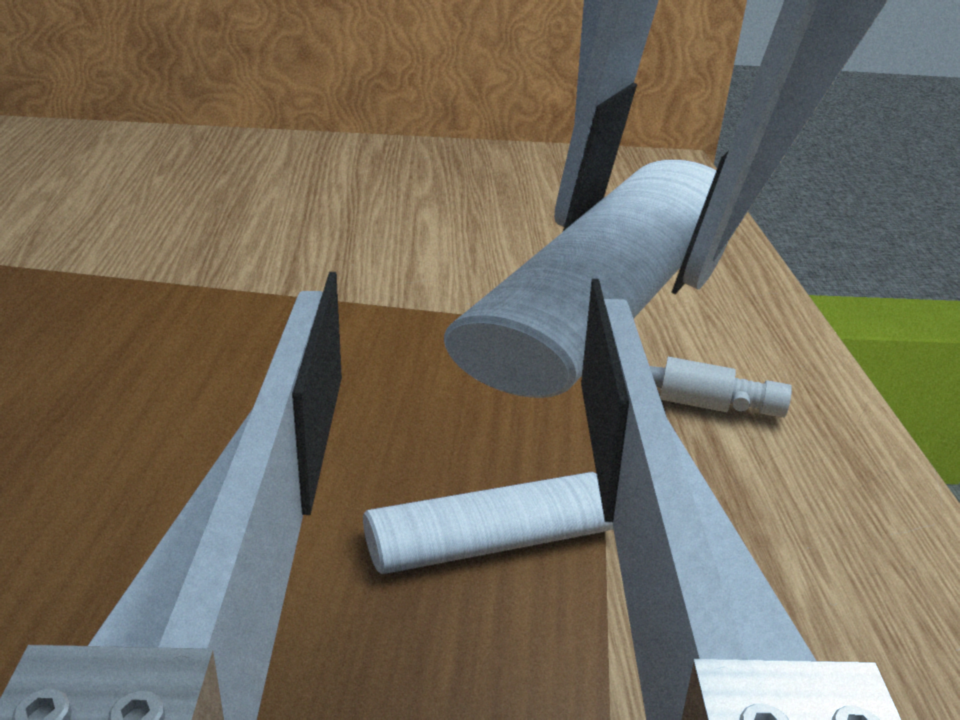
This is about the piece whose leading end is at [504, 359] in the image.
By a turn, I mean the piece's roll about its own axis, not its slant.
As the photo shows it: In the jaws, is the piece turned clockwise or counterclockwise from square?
counterclockwise
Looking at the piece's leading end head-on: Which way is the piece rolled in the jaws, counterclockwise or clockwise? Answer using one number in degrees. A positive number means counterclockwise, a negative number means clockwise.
16
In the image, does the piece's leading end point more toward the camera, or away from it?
toward
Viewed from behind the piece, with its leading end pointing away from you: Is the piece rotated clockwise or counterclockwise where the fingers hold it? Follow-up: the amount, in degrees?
clockwise, 16°
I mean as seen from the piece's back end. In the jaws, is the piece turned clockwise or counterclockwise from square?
clockwise
